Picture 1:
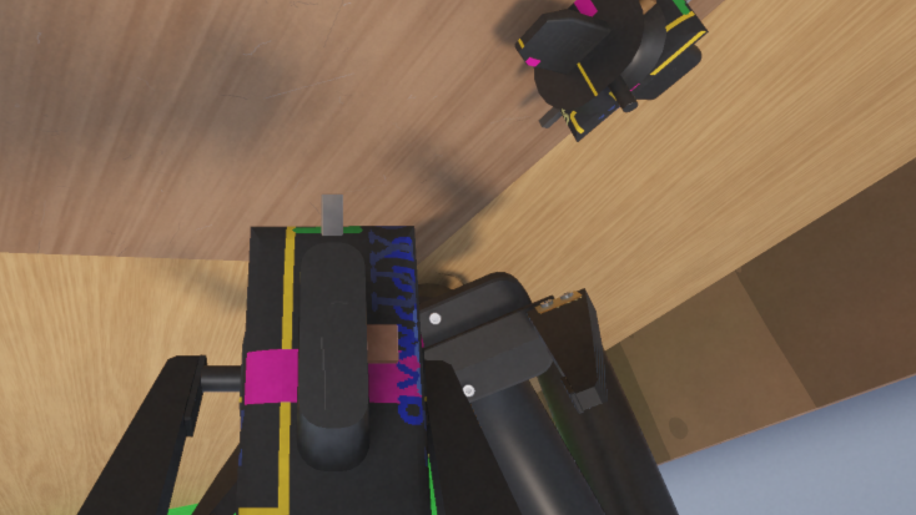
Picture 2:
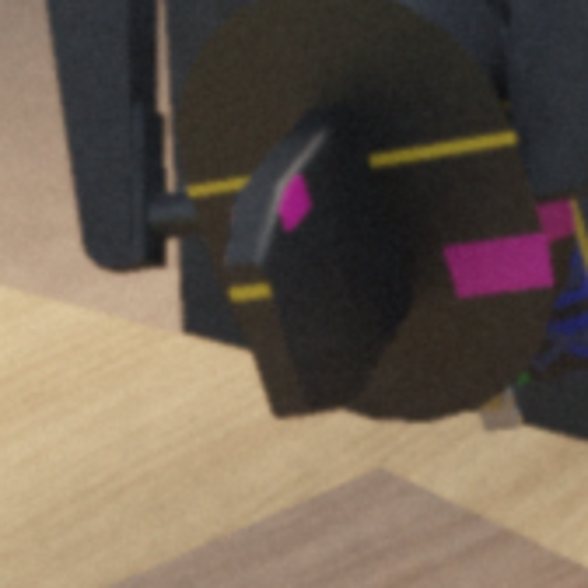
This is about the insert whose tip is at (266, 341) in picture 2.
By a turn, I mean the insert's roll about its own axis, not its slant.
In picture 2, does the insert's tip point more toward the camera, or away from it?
Toward
